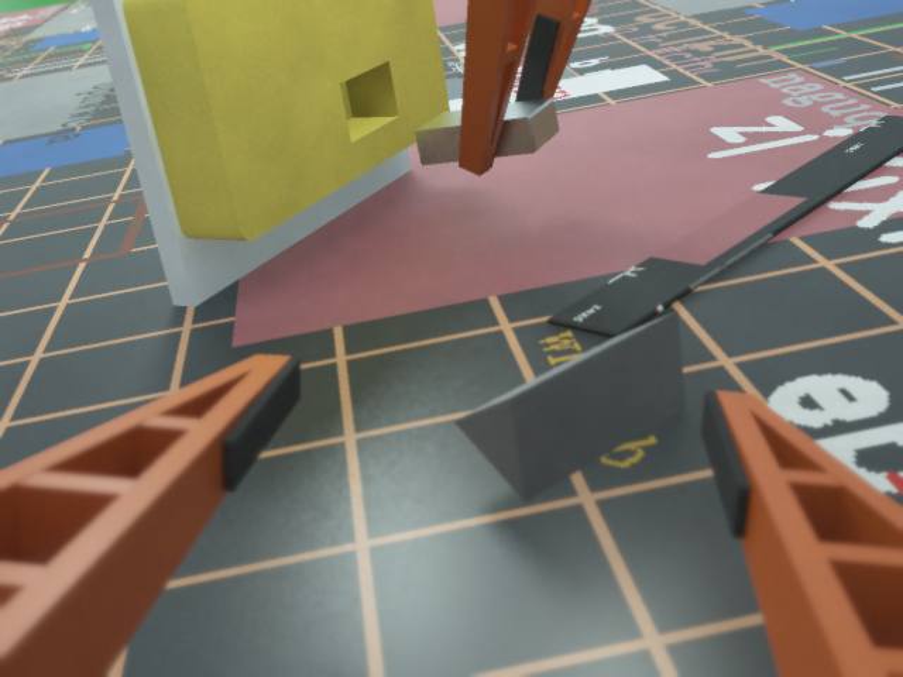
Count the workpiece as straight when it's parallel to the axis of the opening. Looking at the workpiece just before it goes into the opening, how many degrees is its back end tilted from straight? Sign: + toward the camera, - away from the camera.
-2°

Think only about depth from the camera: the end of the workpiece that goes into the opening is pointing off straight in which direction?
Toward the camera

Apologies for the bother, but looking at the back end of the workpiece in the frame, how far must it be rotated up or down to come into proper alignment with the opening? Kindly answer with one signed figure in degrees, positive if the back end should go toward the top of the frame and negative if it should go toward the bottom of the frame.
-5°

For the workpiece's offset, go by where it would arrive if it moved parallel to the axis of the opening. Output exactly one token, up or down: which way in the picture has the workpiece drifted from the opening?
down

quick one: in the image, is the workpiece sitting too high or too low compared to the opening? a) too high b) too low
b

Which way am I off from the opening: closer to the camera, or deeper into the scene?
Deeper into the scene.
